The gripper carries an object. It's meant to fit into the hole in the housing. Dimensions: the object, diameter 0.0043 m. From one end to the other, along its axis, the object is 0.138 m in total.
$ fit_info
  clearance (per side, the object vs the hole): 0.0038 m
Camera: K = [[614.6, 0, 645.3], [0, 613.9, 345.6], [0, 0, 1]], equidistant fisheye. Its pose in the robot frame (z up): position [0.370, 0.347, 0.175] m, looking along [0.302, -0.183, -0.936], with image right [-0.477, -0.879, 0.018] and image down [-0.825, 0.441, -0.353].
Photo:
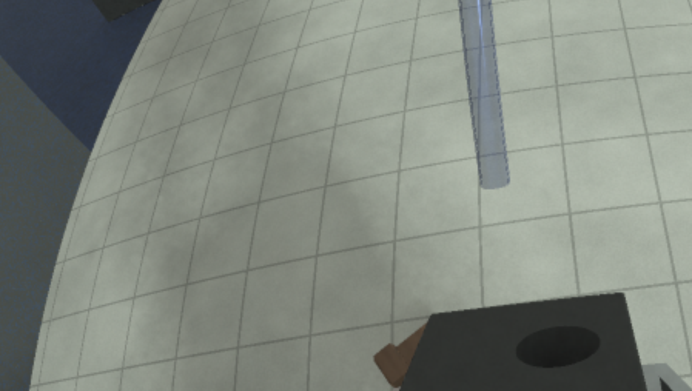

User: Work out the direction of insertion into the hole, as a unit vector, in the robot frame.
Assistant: [-0.60, 0.25, -0.76]

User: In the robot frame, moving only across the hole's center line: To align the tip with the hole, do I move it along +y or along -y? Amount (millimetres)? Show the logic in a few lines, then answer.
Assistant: Move right ≈ 5.4 mm, along [-0.28, -0.96, -0.09]
Move farther from the camera ≈ -10.2 mm, along [0.75, -0.16, -0.65]
y: 5.4 × -0.96 + -10.2 × -0.16 = -3.6 mm
Final answer: -y, 3.6 mm

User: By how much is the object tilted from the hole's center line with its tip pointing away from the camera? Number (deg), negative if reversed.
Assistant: 6

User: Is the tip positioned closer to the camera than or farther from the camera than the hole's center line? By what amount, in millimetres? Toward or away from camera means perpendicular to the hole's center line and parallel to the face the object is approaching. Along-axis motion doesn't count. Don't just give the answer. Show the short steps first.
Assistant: Tip at [495, 184], hole at [557, 345]
Gap along the axis ≈ 21.4 mm
Pushed straight in, it lands at [516, 320]
Its miss has a component of 31.1 px farther from the camera
Scale that way ≈ 3.06 px/mm
Offset = 31.1 / 3.06 = 10.2 mm
Final answer: farther, 10.2 mm

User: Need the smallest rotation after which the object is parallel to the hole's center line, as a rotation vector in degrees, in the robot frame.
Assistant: [1, 5, 1]

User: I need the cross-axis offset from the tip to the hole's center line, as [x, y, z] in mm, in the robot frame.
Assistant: [-9.1, -3.5, 6.1]
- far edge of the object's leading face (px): [495, 179]
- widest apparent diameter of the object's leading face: 30 px
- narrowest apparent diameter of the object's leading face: 9 px
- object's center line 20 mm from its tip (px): [478, 42]
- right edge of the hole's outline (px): [599, 338]
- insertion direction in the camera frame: [0.06, 0.87, 0.48]
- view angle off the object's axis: 72°
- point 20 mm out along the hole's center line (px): [539, 205]
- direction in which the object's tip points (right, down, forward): [0.03, 0.83, 0.56]
